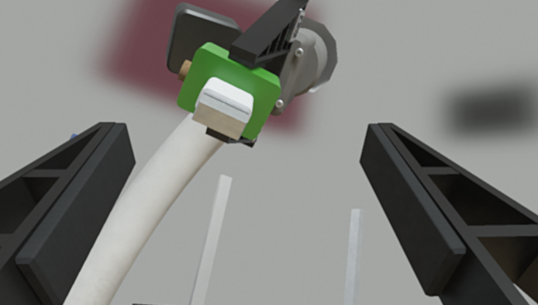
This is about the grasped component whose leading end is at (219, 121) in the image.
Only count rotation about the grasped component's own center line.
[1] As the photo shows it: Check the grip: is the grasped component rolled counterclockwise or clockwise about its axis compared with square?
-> clockwise
